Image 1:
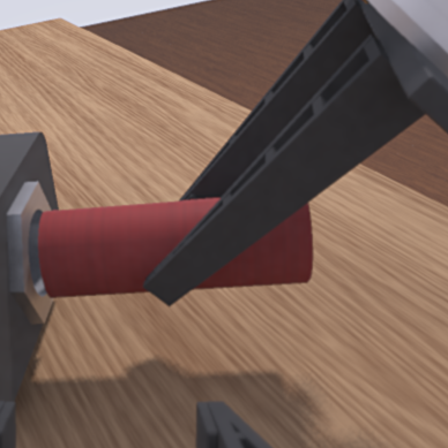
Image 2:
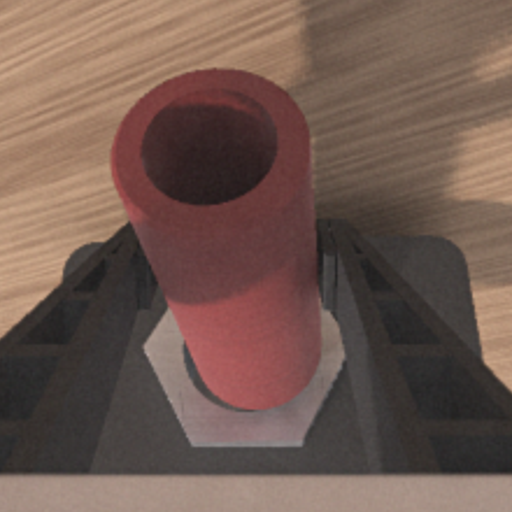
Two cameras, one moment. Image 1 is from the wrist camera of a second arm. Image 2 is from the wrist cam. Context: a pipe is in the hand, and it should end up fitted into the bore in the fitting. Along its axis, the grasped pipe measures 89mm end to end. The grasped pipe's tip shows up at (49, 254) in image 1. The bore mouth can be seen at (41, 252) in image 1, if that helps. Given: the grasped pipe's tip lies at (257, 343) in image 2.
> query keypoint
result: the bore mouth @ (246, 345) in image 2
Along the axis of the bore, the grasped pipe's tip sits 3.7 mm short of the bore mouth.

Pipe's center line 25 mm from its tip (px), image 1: (118, 250)
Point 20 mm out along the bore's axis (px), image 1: (95, 250)
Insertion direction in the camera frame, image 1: [-0.98, 0.03, 0.17]
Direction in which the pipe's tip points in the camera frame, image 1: [-0.99, 0.06, 0.13]
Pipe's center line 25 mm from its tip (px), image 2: (248, 303)
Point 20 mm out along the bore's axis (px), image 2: (242, 315)
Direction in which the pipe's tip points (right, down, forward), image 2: [0.09, 0.60, 0.80]
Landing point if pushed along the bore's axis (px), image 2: (258, 348)
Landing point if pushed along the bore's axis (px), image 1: (39, 255)

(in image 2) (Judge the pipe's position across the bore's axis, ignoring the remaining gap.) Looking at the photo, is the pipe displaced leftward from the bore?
No

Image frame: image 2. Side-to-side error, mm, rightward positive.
2.7 mm

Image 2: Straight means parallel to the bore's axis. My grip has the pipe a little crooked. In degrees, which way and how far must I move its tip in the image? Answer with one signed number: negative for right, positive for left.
3°

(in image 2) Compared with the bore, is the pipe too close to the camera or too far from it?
Too close

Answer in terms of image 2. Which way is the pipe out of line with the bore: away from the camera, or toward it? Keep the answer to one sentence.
It is out of line toward the camera.

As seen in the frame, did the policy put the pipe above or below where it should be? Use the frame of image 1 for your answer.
Below

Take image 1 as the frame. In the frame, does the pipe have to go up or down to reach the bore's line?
It has to go up in the frame.
